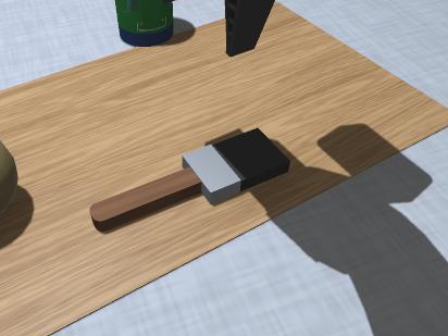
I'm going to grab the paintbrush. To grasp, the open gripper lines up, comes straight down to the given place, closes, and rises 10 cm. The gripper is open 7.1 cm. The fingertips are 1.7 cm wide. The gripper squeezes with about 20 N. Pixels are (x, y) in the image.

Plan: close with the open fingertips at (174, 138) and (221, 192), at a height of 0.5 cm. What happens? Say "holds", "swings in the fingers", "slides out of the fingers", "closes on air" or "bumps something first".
bumps something first
